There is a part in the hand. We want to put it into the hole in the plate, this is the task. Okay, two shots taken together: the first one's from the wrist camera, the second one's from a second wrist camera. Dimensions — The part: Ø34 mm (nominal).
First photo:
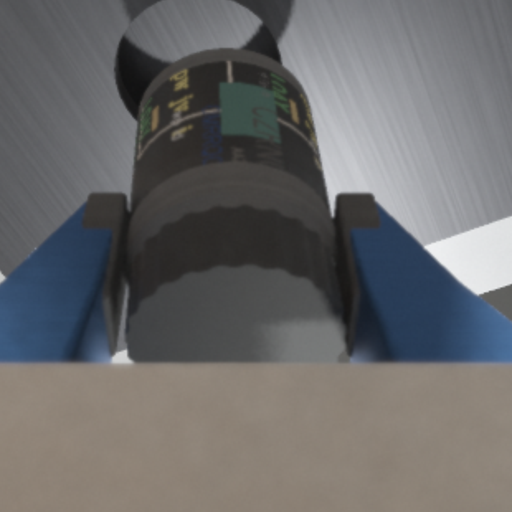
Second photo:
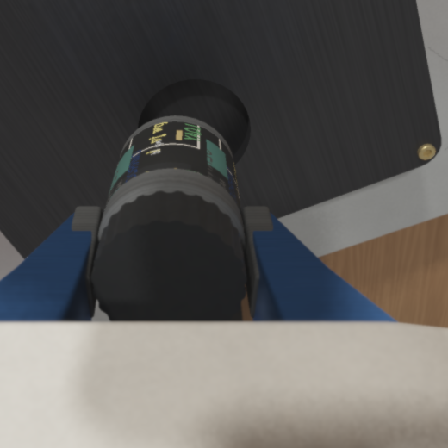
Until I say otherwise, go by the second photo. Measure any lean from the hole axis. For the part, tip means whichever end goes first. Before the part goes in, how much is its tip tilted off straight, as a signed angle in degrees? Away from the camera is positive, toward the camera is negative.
+5.2°
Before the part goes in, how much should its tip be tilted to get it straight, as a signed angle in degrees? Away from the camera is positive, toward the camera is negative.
-5.2°
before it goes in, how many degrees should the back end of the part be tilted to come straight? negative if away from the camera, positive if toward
-5.2°
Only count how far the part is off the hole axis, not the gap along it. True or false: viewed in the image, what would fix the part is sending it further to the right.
True
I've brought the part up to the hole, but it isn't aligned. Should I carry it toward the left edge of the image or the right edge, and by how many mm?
The right edge, 6 mm
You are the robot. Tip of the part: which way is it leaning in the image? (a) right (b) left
a
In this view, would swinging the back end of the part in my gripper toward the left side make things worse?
Yes
